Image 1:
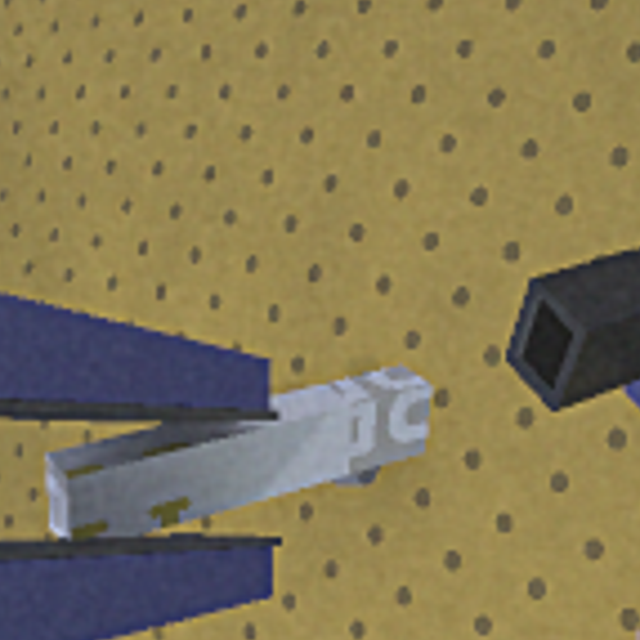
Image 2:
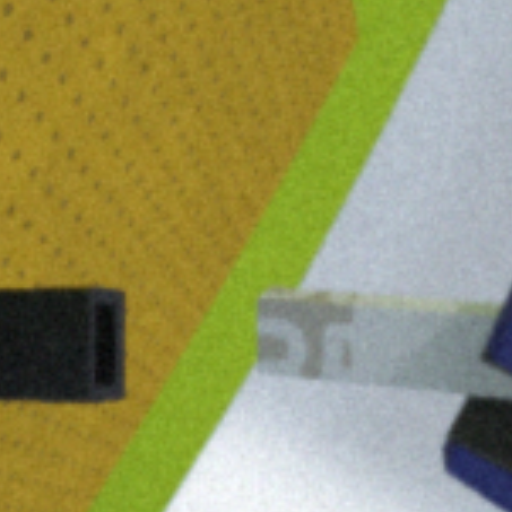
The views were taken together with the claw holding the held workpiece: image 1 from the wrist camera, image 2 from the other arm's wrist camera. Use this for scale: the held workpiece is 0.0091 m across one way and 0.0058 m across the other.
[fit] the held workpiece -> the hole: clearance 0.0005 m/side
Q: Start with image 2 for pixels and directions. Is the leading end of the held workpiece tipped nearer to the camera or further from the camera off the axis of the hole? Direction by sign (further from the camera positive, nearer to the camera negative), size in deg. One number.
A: -1

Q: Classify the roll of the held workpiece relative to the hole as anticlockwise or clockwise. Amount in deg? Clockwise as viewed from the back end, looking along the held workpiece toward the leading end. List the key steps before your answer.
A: Across its leading end, its midline runs from (264, 366) to (264, 292)
Matched to the hole, that would run from (261, 368) to (267, 291)
So it's rolled about 17° anticlockwise
So: anticlockwise, 17°

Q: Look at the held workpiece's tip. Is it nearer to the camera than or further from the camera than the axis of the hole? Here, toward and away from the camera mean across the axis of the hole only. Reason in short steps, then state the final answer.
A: Image 2: leading end at (264, 329), hole at (108, 345)
Image 1: leading end at (413, 408), hole at (543, 346)
Let g be the gap along the axis, d the offset away from image 2's camera, and s the offset downward in image 2
s ≈ -1.8 mm
In image 2 it looks 18.5 mm out along the axis: 0.91 g + 0.41 d = 18.5
In image 1 it looks 2.1 mm across the axis (down is positive): -0.79 d - 0.62 s = 2.1
Solving: g = 20.9 mm, d = -1.2 mm
So: nearer

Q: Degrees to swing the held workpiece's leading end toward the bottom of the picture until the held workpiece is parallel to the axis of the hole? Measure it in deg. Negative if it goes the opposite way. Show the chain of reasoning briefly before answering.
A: Leading end at (264, 329)
20 mm back along its center line: (431, 344)
If it were straight, that would be at (432, 329)
The difference has a component of 15.0 px toward the bottom of the picture
At about 8.96 px/mm, that's 15.0 / 8.96 = 1.7 mm
Its back end leans asin(1.7 / 20) = 5° that way, so its leading end points toward the top of the picture
So: 5

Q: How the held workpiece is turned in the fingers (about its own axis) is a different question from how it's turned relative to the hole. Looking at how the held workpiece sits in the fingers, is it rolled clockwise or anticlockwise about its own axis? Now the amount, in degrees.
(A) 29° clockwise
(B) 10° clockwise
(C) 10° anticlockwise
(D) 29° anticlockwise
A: A

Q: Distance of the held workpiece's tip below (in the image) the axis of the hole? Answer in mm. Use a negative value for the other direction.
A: -1.8

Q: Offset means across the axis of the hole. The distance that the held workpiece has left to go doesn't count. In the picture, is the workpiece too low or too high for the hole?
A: It's too high in the picture.

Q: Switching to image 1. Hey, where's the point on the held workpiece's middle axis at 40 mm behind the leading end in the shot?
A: (104, 491)

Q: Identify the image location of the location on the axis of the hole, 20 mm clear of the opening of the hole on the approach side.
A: (416, 389)

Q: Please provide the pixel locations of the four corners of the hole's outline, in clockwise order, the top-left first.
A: (537, 299), (570, 333), (549, 391), (517, 357)

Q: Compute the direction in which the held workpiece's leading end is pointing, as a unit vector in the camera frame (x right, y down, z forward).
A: [0.84, -0.23, 0.49]

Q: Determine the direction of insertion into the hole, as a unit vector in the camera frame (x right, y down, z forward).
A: [0.85, -0.29, 0.44]

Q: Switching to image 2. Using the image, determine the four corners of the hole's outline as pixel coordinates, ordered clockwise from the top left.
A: (97, 304), (118, 306), (118, 383), (97, 385)

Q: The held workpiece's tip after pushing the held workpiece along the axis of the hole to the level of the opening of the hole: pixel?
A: (104, 330)

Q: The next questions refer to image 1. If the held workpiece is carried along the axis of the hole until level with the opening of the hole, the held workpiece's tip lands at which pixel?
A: (545, 362)

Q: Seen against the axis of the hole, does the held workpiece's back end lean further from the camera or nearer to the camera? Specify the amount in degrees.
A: nearer, 3°

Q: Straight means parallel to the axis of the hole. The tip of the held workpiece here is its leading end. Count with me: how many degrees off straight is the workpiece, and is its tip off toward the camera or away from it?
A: 3 degrees, away from the camera.
